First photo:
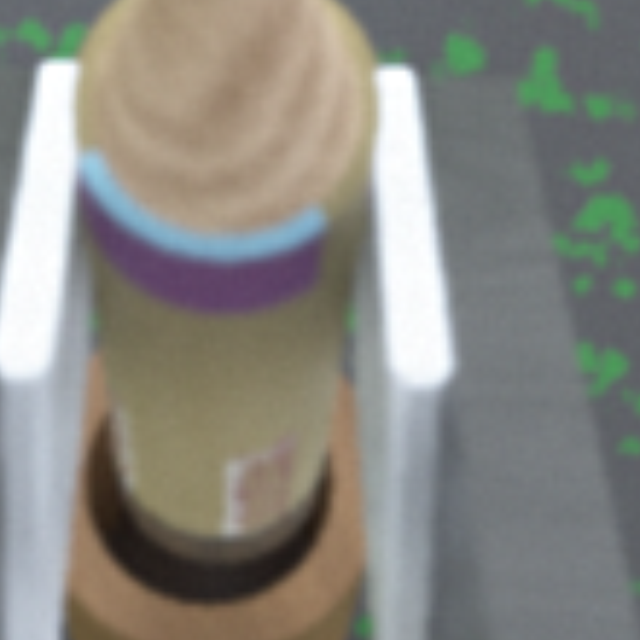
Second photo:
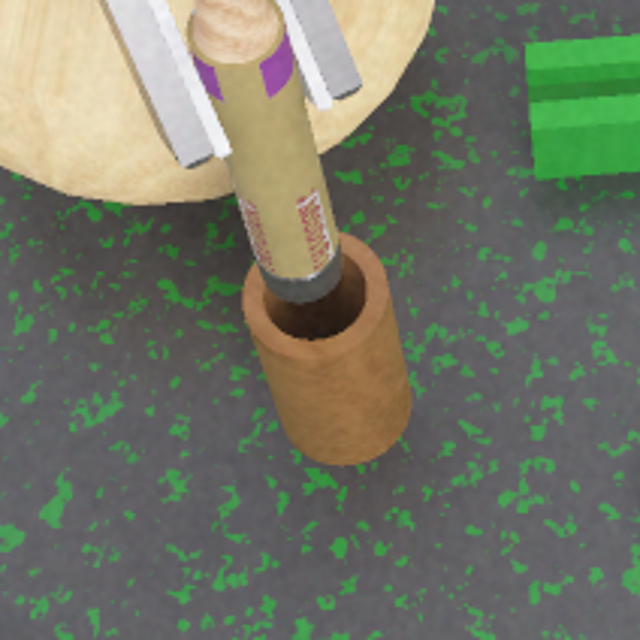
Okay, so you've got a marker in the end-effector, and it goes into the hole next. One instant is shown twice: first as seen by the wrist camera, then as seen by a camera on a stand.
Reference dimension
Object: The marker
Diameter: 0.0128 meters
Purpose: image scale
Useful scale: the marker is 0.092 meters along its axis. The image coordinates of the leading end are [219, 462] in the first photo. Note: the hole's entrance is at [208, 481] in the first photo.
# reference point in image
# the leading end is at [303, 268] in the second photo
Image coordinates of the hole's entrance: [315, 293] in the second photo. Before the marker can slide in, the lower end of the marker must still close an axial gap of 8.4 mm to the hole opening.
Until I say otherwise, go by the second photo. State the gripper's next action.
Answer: It's lined up and straight, so slide it straight in.
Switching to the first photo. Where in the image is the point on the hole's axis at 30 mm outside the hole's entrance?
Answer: [209, 371]
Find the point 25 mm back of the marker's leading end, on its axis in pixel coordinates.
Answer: [221, 365]
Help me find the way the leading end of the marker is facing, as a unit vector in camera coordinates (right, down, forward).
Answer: [0.01, 0.30, 0.95]
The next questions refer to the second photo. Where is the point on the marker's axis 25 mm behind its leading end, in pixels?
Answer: [281, 189]
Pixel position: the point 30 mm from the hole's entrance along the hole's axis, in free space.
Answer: [289, 201]
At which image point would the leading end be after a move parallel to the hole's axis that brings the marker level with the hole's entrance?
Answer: [309, 292]
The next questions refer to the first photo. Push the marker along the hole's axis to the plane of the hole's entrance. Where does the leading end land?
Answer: [218, 489]
